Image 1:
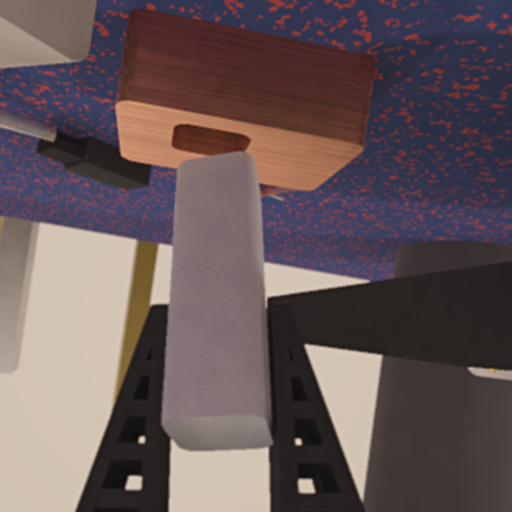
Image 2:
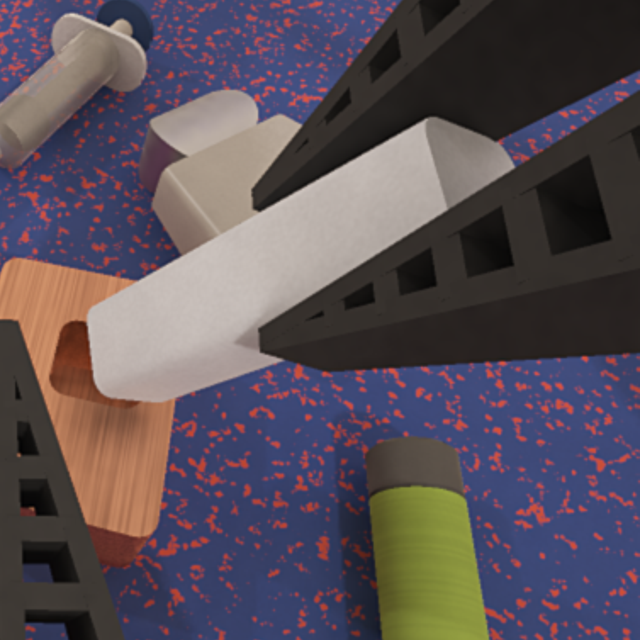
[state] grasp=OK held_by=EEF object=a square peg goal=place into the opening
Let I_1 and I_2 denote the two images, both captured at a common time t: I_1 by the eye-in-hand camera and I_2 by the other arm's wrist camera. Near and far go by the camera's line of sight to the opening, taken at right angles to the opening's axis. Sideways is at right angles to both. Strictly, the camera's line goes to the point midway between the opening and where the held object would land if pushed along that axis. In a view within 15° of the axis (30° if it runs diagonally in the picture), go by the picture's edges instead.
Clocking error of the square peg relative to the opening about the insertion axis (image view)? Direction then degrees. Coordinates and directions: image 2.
CCW 22 deg

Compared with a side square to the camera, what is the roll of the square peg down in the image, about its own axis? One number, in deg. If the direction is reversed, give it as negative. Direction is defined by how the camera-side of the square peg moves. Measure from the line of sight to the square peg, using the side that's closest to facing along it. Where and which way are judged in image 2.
-24

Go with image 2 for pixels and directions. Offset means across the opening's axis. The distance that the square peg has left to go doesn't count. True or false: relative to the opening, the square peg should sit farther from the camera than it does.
True

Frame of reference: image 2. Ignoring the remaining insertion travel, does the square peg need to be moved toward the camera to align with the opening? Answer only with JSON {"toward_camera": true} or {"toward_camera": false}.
{"toward_camera": false}

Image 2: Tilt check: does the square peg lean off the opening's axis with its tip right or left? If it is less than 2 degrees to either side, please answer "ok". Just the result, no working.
Left

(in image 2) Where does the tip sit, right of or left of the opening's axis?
Right

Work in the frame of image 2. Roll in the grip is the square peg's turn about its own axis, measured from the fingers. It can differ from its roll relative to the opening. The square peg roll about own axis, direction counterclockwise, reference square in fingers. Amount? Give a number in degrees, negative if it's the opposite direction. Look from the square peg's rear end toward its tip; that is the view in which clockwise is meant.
11
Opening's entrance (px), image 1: (209, 142)
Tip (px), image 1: (220, 184)
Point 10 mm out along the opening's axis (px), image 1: (203, 181)
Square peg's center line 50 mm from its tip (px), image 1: (219, 365)
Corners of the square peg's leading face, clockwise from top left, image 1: (173, 161), (252, 148), (262, 206), (191, 215)
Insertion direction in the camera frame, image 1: [0.14, -0.99, 0.01]
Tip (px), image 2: (129, 353)
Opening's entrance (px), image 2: (99, 362)
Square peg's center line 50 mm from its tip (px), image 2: (372, 245)
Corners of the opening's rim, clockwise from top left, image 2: (63, 316), (152, 335), (139, 412), (45, 390)
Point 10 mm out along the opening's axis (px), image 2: (107, 337)
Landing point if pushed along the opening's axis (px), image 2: (118, 382)
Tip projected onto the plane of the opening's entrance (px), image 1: (226, 139)

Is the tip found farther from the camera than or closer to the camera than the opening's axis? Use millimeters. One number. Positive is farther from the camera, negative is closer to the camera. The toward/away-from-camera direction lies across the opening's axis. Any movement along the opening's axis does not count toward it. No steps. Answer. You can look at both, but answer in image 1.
-4.1

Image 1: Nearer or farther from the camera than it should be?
nearer
